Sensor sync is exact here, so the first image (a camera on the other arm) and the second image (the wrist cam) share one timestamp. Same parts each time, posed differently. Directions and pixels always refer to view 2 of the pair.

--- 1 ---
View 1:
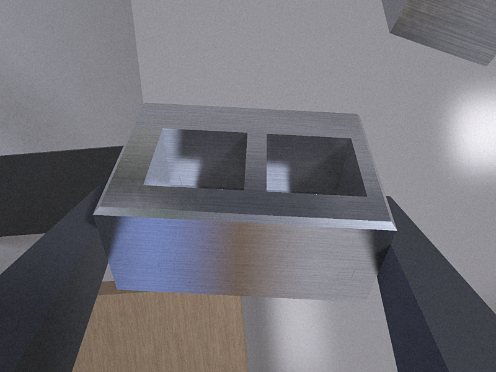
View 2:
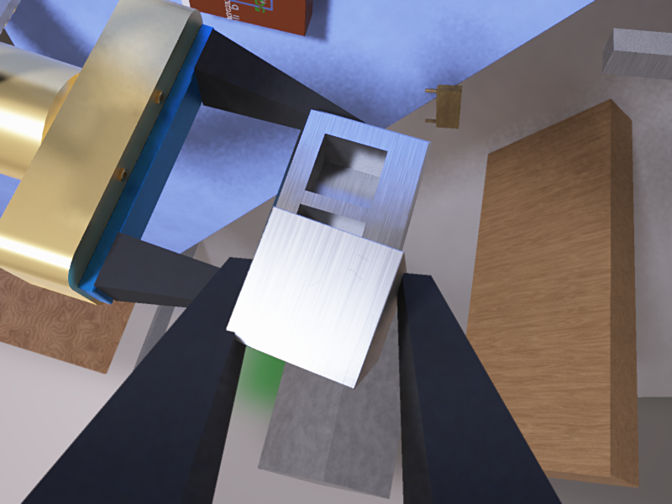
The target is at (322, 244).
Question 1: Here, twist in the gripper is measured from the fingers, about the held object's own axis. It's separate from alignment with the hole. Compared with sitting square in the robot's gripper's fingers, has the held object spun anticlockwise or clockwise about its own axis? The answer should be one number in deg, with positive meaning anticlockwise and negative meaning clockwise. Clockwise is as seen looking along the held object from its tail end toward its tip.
-15

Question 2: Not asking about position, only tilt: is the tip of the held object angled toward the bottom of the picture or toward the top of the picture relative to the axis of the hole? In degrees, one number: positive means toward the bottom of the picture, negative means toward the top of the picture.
-11

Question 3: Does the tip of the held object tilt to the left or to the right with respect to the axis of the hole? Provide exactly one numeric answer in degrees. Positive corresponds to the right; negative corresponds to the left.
10
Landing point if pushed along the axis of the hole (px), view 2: (345, 325)

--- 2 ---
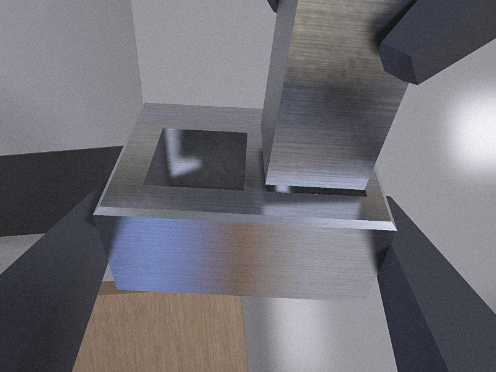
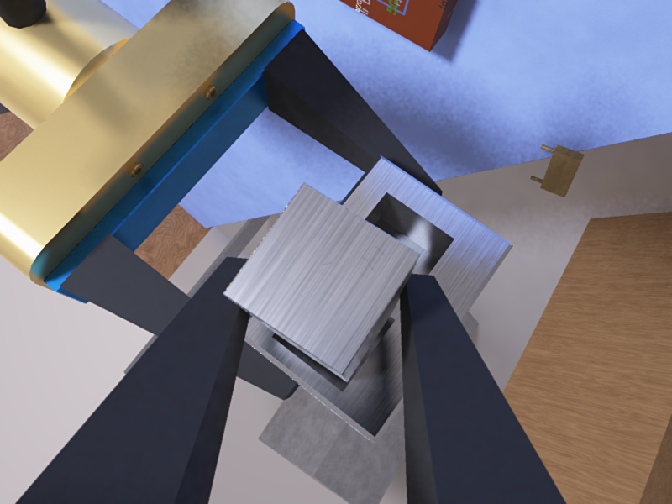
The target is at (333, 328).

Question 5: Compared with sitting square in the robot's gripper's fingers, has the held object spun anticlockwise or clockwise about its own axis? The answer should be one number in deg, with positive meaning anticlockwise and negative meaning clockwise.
-29

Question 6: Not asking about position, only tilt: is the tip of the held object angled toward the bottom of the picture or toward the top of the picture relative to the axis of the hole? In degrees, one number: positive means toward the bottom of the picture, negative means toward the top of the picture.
-2

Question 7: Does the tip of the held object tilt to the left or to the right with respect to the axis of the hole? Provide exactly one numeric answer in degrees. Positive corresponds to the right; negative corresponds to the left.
3
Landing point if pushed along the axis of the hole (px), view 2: (334, 321)
